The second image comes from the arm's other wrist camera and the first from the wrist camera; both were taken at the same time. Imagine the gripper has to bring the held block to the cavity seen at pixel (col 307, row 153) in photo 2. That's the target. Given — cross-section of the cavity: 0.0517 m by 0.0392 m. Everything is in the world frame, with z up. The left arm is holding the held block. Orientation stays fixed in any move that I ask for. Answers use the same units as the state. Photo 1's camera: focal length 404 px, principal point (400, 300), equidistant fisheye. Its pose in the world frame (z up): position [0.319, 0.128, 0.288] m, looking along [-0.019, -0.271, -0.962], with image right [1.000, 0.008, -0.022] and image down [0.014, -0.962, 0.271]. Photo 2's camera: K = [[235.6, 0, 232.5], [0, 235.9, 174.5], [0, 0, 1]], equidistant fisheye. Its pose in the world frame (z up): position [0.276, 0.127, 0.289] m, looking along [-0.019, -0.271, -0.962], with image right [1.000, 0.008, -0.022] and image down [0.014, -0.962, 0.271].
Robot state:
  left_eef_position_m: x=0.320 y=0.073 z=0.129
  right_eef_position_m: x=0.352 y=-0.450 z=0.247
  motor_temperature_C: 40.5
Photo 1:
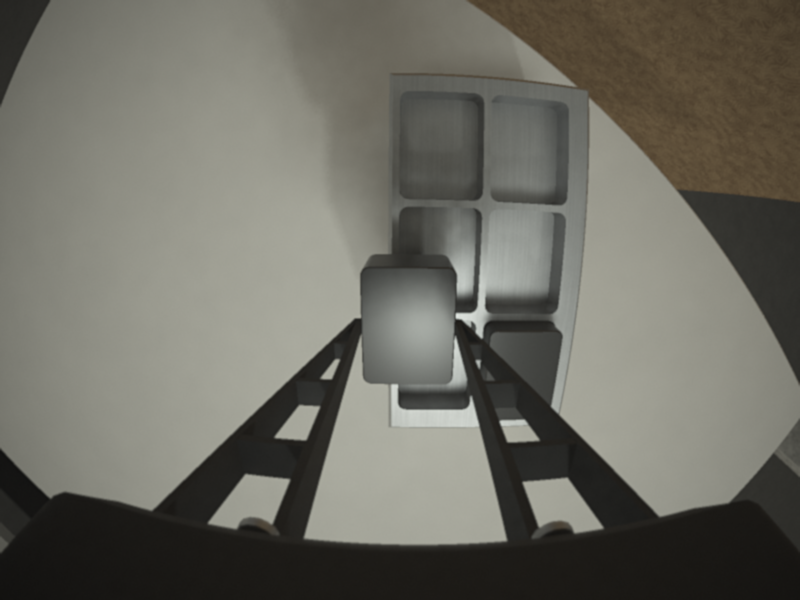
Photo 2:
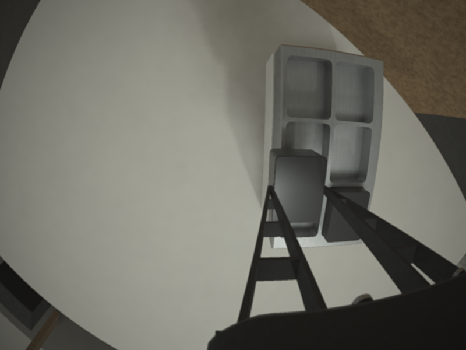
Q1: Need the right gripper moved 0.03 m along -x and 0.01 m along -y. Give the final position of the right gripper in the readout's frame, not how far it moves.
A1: x=0.322 y=-0.460 z=0.247
